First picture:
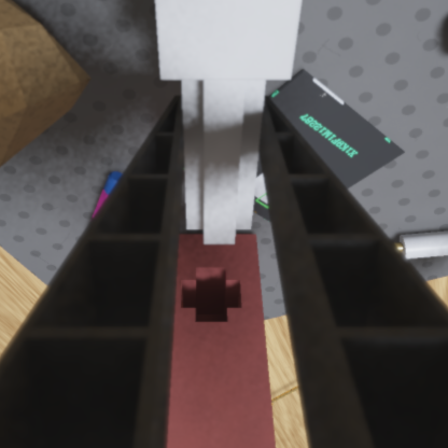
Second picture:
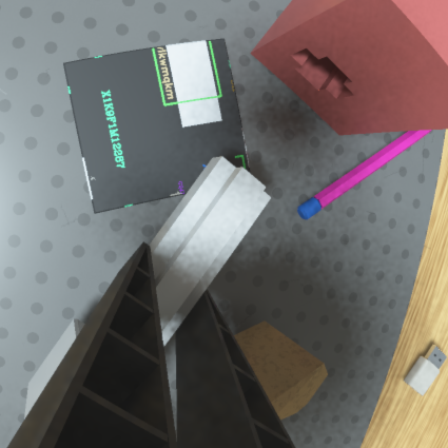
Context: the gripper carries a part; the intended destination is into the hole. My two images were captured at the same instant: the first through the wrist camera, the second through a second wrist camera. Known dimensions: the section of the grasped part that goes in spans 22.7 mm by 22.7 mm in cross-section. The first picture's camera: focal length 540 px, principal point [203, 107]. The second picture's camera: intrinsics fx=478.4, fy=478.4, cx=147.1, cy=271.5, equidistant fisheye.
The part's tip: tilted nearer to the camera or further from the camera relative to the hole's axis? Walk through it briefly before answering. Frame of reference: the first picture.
If it were straight, the part would be seen about 39° from end-on
It's seen about 37° from end-on
Its rear end leans 39 - 37 = 2° nearer to the camera, so its tip points further from the camera
=> further

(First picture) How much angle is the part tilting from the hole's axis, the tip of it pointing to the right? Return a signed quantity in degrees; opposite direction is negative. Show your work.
Tip at [218, 217]
50 mm back along its center line: [221, 115]
If it were straight, that would be at [221, 111]
The difference has a component of 0.2 px to the right
At about 3.32 px/mm, that's 0.2 / 3.32 = 0.1 mm
Its rear end leans asin(0.1 / 50) = 0° that way
=> 0

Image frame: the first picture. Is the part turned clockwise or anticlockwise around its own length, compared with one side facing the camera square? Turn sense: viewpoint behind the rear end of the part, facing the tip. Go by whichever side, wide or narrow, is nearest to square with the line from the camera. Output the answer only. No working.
anticlockwise
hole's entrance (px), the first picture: [211, 293]
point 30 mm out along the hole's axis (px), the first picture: [211, 251]
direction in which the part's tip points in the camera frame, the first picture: [0.00, 0.74, 0.67]
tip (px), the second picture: [241, 177]
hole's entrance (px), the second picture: [322, 74]
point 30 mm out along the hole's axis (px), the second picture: [279, 133]
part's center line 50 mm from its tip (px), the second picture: [157, 293]
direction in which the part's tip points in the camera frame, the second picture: [0.59, -0.81, -0.04]
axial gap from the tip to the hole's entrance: 51.9 mm
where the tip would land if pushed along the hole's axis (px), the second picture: [319, 70]
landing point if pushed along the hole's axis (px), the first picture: [216, 295]
